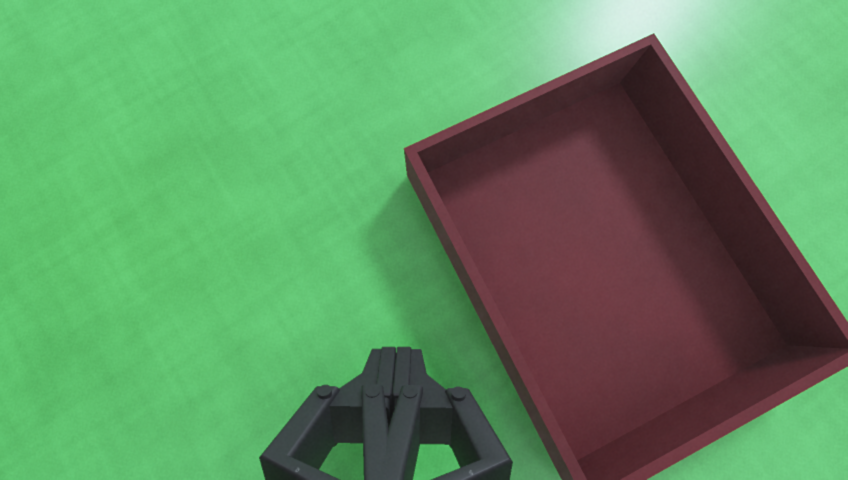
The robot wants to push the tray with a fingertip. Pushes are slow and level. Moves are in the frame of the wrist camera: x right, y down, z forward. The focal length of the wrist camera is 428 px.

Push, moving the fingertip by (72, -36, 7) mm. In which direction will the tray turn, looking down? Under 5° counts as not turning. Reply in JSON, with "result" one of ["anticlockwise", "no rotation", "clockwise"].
{"result": "no rotation"}
